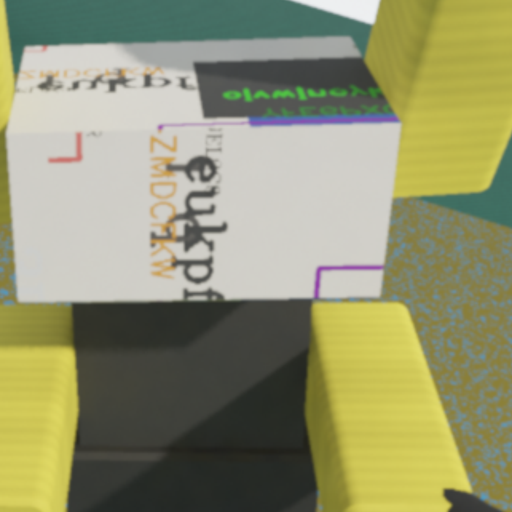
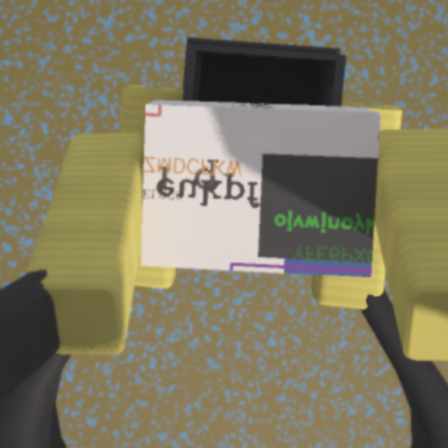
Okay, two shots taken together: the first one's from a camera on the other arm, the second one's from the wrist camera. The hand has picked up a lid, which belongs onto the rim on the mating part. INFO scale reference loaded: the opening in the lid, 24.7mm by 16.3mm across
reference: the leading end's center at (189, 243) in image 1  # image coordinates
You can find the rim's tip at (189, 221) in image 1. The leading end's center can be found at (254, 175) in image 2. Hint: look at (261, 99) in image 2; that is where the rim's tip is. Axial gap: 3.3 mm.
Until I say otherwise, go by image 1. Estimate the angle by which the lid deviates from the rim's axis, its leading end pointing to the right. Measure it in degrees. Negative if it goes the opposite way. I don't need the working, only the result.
-1
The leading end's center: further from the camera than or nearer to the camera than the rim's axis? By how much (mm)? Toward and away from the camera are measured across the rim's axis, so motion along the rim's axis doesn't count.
10.9 mm nearer
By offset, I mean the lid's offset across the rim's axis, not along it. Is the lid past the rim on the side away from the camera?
No
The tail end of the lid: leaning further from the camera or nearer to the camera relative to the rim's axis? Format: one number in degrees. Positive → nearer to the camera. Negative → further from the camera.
0
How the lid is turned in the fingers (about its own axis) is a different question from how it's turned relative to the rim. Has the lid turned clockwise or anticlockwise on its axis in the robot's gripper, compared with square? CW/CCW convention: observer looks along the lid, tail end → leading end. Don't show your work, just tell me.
Clockwise
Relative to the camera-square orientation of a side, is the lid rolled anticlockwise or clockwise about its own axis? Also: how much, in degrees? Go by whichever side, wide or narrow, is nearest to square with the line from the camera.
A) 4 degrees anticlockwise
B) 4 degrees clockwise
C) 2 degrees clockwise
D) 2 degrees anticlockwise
A
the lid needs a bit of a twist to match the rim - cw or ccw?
cw
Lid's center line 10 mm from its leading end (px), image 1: (191, 138)
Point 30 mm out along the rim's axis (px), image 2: (268, 108)
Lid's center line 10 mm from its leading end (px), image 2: (256, 185)
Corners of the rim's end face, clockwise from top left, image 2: (187, 43), (346, 55), (336, 155), (179, 142)
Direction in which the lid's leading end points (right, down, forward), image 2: [0.10, -0.09, 0.99]
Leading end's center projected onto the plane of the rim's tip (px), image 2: (254, 173)
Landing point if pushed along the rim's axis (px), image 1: (189, 275)
